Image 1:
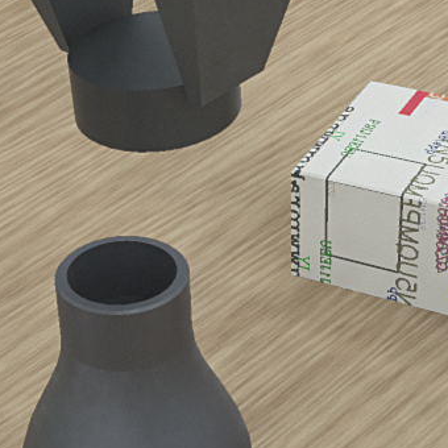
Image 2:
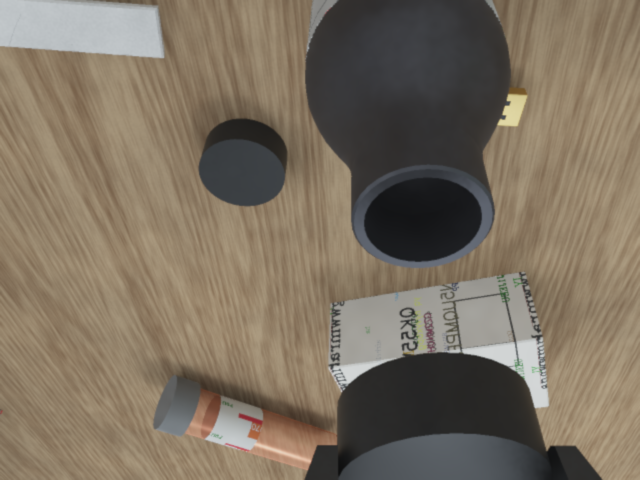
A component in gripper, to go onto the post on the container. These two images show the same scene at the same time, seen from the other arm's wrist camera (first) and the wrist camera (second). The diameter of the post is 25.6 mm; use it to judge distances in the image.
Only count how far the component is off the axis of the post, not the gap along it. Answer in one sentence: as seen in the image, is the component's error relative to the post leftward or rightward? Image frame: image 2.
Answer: Its error is leftward.
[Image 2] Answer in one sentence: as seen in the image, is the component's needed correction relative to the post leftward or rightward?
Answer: Its needed correction is rightward.
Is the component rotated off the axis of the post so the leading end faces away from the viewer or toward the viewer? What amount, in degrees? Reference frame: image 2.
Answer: 1 deg away
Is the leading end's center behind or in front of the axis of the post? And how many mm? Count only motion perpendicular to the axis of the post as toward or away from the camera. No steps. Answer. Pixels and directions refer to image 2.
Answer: 12.1 mm behind
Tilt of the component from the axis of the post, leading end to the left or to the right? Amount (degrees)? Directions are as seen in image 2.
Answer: 2 deg left
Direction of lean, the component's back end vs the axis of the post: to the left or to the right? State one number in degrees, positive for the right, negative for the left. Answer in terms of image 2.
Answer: +2
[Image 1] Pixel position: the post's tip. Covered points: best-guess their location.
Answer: (121, 272)
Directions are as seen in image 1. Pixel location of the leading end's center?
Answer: (157, 110)
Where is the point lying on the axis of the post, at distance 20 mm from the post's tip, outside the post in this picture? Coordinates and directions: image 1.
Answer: (114, 182)
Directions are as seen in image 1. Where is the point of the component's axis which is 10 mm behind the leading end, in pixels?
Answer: (153, 61)
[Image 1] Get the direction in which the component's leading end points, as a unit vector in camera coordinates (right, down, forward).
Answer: [0.14, 0.80, 0.58]
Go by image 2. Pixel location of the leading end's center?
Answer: (432, 406)
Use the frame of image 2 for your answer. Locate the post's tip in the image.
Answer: (422, 222)
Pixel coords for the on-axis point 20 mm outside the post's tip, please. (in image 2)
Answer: (432, 311)
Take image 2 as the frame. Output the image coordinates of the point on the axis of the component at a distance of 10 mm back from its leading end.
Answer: (440, 468)
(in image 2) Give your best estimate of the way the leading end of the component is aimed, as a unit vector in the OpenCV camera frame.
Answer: [0.01, -0.69, 0.72]
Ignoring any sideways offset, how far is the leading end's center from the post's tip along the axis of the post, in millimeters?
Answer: 29.4 mm
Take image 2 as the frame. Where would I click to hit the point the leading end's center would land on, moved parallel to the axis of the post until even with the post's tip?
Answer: (418, 267)
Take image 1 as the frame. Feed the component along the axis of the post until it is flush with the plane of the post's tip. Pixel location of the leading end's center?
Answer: (165, 243)
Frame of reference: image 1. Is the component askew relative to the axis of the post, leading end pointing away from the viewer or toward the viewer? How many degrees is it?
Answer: 0 deg
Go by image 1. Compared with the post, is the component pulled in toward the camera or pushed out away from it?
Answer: Pushed out
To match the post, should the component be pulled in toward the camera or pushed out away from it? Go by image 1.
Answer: Pulled in
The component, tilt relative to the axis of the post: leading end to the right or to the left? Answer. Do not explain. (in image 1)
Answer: Right
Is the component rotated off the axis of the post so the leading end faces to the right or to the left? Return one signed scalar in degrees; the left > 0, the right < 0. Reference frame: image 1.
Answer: -2
